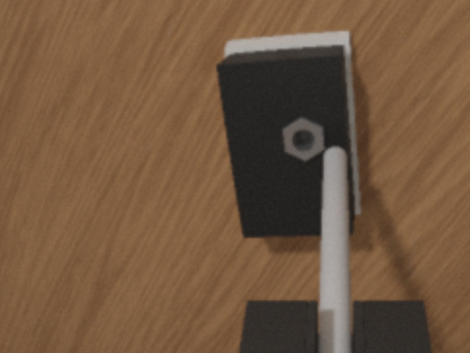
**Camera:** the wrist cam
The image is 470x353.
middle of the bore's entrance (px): (303, 140)
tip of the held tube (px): (335, 157)
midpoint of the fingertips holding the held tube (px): (335, 334)
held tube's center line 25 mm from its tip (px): (335, 197)
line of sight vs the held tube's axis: 30 deg
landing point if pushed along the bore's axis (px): (336, 150)
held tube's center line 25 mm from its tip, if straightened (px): (329, 186)
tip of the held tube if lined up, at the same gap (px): (301, 147)
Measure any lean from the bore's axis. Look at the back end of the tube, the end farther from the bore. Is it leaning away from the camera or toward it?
Away
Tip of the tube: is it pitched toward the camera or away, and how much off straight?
Toward, 7°
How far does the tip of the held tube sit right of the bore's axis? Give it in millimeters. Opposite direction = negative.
12.3
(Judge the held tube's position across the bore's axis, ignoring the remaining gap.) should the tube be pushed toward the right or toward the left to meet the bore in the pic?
toward the left
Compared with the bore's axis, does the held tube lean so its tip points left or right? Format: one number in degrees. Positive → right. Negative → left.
-6
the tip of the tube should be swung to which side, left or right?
right
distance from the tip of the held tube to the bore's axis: 12.3 mm
